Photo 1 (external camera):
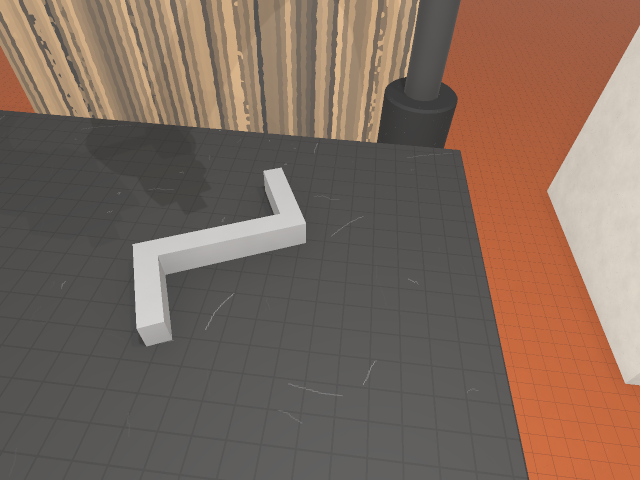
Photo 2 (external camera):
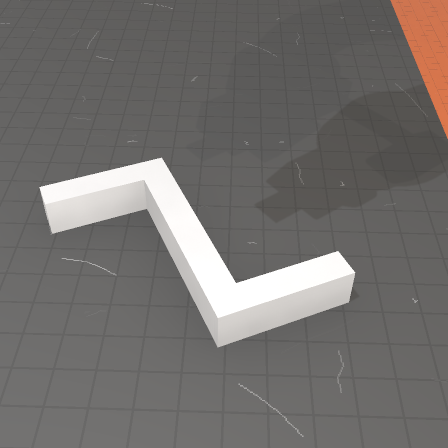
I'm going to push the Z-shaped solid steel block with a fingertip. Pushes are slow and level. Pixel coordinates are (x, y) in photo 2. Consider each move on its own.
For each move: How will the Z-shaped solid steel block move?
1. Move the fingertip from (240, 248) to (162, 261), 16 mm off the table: It slides, and turns clockwise by about 15° (seen from above).
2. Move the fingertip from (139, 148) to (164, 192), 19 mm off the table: It slides along with almost no turn.
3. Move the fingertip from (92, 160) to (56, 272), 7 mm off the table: It slides, and turns counterclockwise by about 35° (seen from above).
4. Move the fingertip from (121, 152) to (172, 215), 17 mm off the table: It slides along with almost no turn.
